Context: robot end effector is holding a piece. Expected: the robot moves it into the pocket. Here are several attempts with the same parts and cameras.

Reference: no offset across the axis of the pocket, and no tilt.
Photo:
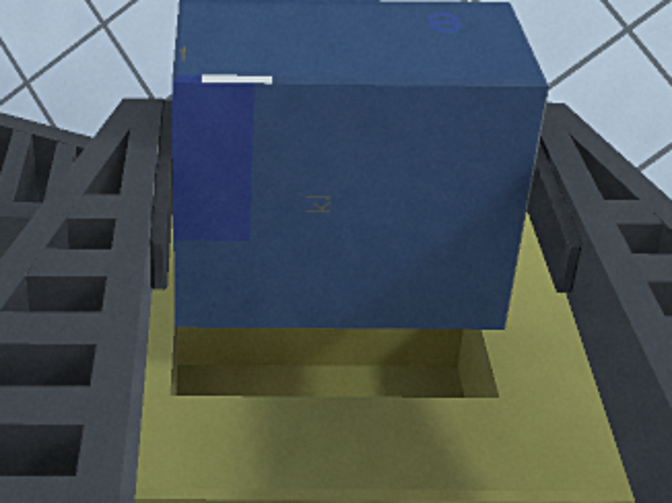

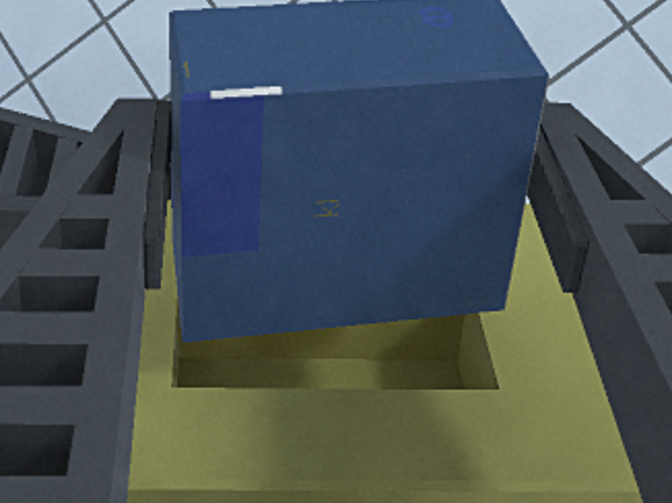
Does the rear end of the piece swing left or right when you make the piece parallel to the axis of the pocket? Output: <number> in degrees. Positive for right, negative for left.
0
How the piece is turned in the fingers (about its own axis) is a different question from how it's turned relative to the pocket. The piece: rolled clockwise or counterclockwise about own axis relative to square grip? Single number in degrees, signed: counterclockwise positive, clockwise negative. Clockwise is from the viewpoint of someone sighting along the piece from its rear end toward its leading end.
7
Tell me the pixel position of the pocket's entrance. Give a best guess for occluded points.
[329, 330]
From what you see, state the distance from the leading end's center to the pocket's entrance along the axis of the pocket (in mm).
10.2 mm

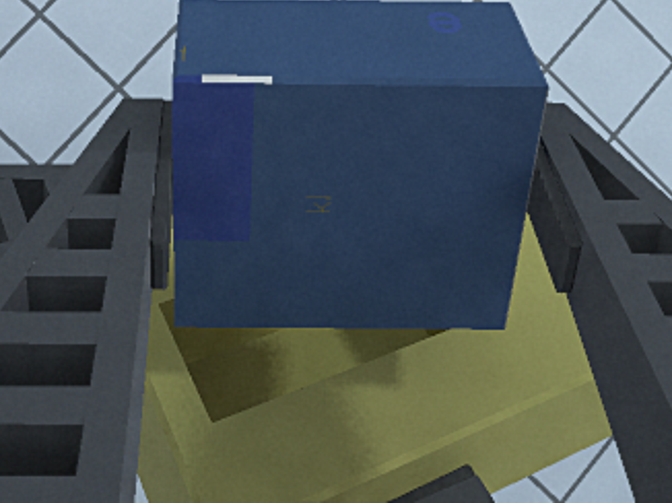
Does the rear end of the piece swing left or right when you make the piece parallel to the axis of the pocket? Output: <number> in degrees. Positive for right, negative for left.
6
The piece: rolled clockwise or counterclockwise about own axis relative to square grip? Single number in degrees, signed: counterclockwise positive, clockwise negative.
0
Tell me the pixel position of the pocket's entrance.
[324, 309]
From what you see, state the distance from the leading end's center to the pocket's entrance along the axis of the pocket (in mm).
9.2 mm

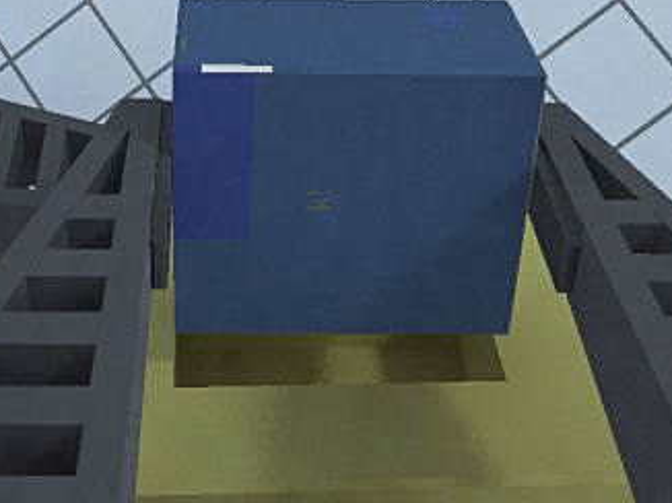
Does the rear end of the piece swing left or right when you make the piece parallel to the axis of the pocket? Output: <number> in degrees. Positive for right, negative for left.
1
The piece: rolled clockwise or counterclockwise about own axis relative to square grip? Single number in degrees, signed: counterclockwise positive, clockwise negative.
0
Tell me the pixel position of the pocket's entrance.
[332, 323]
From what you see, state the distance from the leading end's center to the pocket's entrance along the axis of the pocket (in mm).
7.4 mm
